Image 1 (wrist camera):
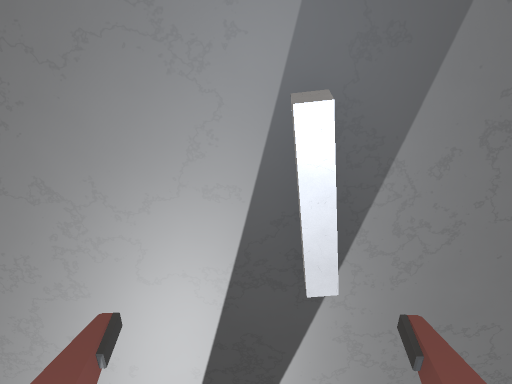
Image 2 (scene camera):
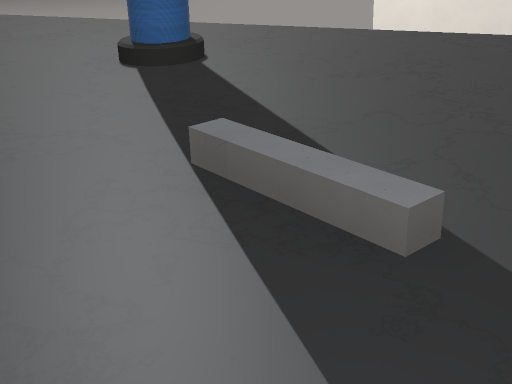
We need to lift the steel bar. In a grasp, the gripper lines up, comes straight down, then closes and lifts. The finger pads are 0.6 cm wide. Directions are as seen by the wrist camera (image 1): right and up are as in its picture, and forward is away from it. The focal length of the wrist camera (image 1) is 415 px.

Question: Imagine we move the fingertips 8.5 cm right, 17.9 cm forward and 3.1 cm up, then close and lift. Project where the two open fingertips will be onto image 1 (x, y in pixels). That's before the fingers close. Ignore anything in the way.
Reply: (317, 201) and (430, 201)

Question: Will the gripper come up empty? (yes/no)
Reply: yes
